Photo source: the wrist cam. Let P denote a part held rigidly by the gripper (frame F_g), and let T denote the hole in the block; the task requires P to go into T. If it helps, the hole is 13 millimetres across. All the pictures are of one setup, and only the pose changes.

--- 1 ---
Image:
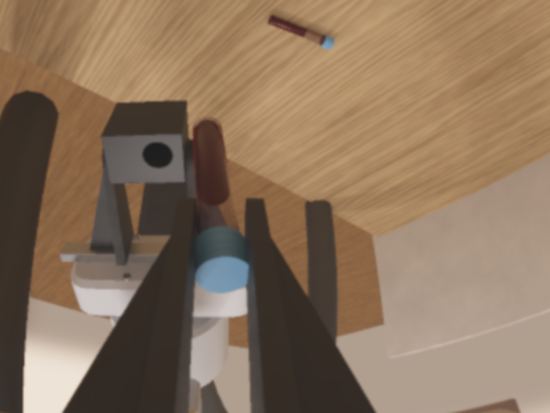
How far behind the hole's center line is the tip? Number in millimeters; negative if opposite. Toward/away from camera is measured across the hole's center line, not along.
-19.9

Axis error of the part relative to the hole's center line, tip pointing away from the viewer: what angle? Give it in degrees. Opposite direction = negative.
0

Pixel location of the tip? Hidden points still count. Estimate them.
(207, 128)

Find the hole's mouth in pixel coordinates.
(157, 155)

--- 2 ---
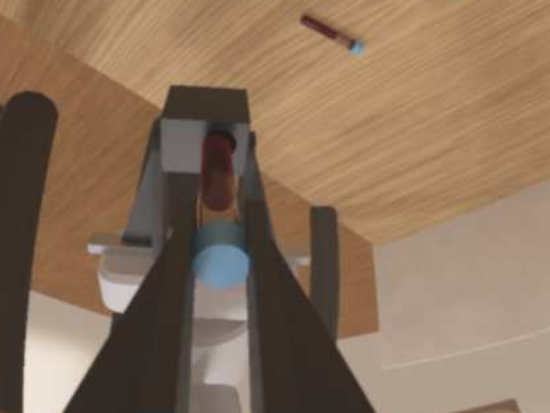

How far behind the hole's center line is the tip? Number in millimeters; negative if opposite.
0.6

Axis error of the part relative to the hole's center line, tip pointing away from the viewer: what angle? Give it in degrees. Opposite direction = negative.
8

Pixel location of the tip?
(216, 146)

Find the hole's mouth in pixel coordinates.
(220, 144)

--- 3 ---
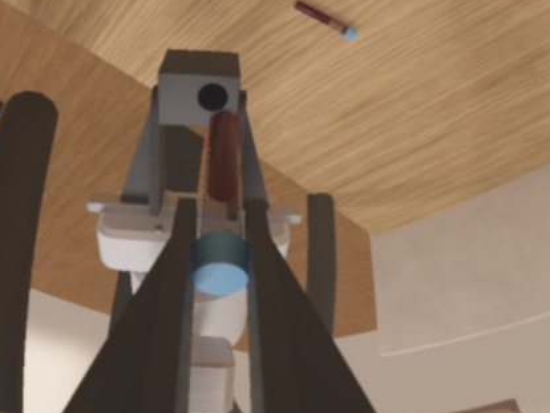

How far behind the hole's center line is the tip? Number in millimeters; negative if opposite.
-0.6

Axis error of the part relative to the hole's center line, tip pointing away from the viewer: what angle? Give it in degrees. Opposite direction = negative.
-5

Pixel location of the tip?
(224, 118)

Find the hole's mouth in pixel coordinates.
(212, 97)

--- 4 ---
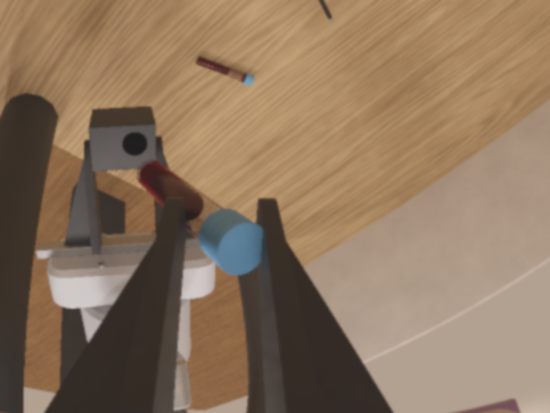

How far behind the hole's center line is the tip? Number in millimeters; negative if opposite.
-7.4

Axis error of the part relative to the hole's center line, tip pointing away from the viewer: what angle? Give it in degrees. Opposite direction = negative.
9

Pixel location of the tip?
(149, 173)

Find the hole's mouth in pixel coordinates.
(134, 143)
